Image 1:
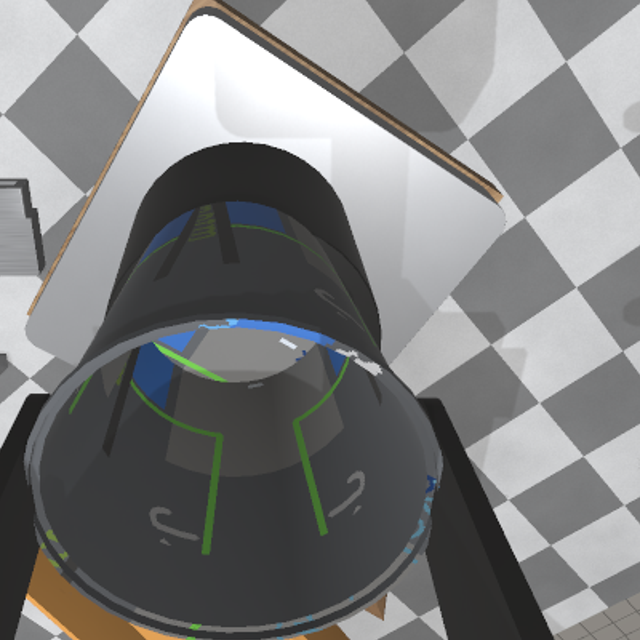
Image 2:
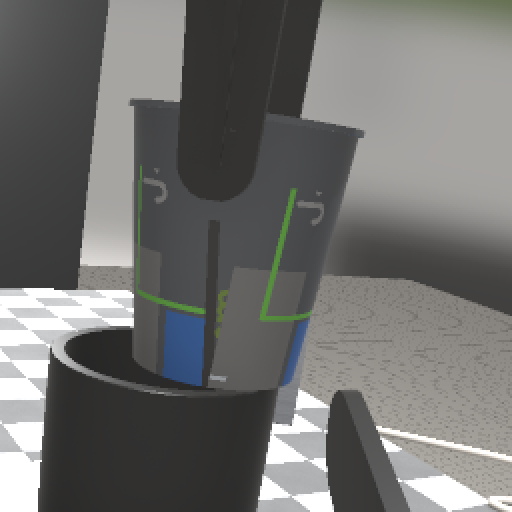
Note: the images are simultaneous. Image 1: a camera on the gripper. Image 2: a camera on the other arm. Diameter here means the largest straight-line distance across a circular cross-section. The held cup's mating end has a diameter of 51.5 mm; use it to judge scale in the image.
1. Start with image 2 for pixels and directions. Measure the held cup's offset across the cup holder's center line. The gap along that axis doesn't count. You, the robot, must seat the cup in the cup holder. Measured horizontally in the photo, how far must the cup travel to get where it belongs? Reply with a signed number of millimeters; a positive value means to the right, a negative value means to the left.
-15.2 mm
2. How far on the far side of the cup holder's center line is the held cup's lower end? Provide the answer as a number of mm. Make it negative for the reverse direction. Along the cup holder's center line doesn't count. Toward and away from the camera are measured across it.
-1.2
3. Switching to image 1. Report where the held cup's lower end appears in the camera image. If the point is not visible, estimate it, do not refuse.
(234, 298)
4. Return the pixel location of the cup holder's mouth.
(241, 349)
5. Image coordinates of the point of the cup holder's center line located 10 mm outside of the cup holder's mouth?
(241, 369)
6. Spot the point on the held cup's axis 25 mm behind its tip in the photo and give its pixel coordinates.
(233, 347)
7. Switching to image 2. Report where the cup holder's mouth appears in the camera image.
(166, 356)
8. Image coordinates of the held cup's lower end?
(213, 363)
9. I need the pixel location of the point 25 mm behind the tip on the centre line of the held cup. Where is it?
(224, 287)
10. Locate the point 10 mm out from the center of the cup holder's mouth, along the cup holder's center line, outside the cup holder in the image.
(169, 326)
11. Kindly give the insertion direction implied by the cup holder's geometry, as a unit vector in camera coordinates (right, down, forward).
[-0.12, 0.95, 0.29]
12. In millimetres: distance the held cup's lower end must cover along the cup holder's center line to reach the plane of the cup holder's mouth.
0.1 mm
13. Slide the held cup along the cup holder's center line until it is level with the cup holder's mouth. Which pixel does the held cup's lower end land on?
(213, 364)
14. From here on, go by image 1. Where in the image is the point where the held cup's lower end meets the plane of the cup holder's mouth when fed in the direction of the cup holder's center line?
(234, 298)
